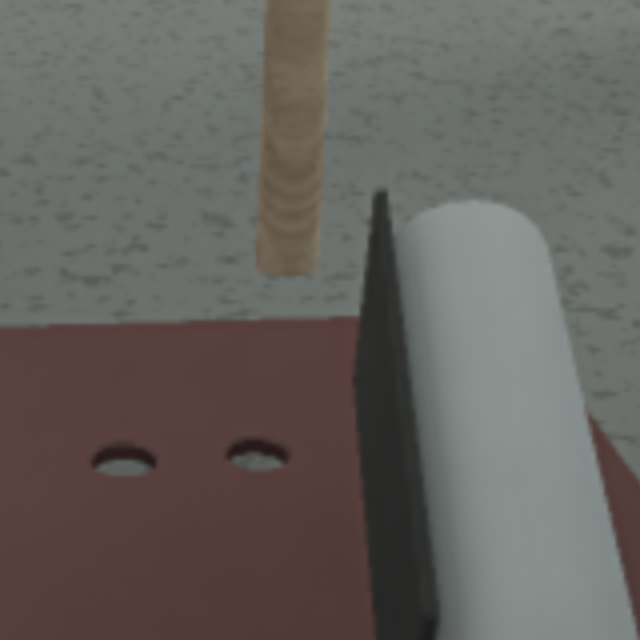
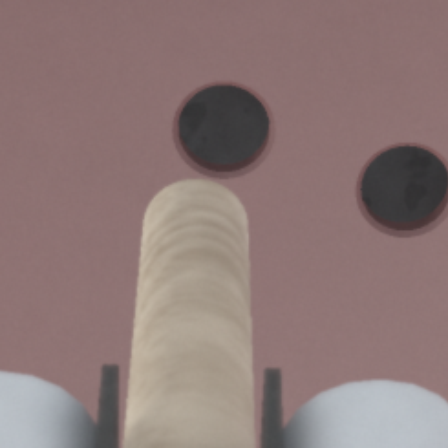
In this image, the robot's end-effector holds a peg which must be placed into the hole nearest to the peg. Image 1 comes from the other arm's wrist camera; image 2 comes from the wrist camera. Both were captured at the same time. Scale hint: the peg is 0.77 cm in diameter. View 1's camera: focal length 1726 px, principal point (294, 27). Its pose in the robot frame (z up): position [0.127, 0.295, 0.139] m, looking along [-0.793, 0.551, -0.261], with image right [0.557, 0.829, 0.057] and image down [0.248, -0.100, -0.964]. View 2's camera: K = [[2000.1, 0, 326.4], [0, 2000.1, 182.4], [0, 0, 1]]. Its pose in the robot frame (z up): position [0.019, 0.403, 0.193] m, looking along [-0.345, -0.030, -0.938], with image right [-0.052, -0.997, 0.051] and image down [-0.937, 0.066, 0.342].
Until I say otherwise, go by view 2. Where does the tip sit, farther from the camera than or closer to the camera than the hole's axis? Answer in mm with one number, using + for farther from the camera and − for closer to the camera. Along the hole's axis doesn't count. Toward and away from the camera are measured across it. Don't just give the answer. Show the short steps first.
View 2: tip at (195, 227), hole at (224, 130)
View 1: tip at (287, 265), hole at (257, 452)
Let g be the gap along the axis, d the offset away from view 2's camera, and s the offset to the right in view 2
s ≈ -2.2 mm
In view 2 it looks 7.1 mm out along the axis: 0.32 g + 0.95 d + 0.02 s = 7.1
In view 1 it looks 22.5 mm out along the axis: 0.87 g + 0.42 d - 0.24 s = 22.5
Solving: g = 25.8 mm, d = -1.2 mm
=> -1.2
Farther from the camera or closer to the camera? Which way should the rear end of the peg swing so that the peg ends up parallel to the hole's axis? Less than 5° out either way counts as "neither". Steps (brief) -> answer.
If it were straight, the peg would be seen about 21° from end-on
It's seen about 23° from end-on
Its rear end leans 23 - 21 = 2° farther from the camera, so its tip points closer to the camera
=> neither
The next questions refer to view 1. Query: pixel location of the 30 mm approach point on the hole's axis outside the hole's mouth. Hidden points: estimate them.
(269, 231)
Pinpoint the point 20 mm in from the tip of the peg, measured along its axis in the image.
(293, 109)
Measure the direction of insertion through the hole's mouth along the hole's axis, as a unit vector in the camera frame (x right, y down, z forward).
[-0.06, 0.96, 0.26]
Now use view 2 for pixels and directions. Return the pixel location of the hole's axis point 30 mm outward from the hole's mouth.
(225, 263)
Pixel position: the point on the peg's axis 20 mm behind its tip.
(192, 350)
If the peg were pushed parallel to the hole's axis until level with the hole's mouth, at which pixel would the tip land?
(198, 119)
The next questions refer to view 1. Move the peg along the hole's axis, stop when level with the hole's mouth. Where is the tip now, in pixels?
(275, 452)
